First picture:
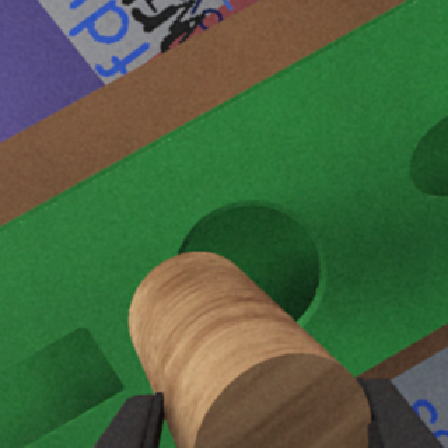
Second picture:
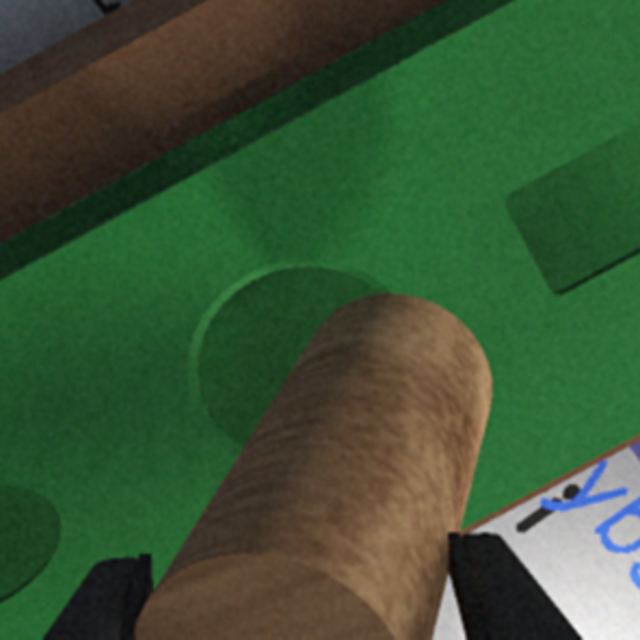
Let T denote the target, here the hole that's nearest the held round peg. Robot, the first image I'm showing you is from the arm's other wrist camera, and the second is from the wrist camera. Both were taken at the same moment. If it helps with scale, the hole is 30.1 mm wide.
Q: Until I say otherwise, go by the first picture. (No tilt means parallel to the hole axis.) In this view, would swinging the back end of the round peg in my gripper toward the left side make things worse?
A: No
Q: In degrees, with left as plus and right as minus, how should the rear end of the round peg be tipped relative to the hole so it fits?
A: +17°
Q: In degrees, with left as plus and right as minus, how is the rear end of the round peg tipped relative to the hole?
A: -17°
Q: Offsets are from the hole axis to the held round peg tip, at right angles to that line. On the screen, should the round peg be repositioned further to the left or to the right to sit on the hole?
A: It should be repositioned further to the right.
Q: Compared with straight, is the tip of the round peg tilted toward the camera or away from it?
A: The tip is tilted 3° away from the camera.
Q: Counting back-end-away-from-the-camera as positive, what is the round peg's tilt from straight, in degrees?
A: -3 degrees
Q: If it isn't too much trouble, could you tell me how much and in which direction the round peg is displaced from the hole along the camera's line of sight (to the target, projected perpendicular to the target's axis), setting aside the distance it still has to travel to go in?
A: 5.0 mm away from the camera
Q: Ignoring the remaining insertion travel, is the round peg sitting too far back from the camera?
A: Yes.
